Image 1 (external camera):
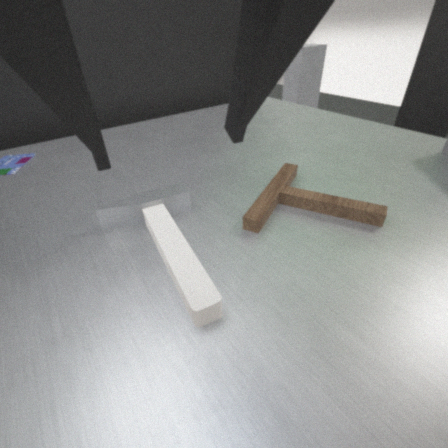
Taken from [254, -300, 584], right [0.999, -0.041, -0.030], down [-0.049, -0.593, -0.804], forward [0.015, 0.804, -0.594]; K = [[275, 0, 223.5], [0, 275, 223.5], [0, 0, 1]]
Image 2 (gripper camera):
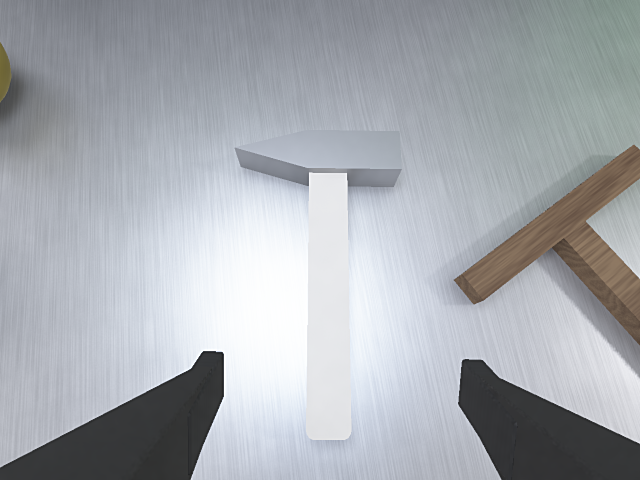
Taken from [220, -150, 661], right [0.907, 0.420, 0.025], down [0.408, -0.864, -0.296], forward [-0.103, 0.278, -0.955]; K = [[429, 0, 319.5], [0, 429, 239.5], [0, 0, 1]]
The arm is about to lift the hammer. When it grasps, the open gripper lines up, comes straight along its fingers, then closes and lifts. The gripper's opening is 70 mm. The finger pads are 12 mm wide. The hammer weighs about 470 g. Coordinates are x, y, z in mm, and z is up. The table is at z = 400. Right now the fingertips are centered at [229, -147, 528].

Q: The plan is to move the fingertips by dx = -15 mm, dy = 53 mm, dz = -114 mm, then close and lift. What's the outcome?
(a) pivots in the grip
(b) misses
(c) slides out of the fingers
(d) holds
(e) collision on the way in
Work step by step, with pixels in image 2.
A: Open fingertips: [281, 276] and [400, 280]
Their height above the table: 14 mm
Way in: clear.
The fingers overlap it by 9 mm from their tips.
Width at the pads: 25 mm
Once gripped, the pads press on it about 5° from head-on.
Weight: about 470 g
Center of mass: [332, 170]
That's more twist than the pads can resist.
Answer: a

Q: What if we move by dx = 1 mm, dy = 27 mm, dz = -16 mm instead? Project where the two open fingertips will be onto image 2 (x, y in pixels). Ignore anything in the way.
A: [272, 302] and [472, 308]

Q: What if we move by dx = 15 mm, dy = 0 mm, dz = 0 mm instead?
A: [269, 397] and [506, 404]
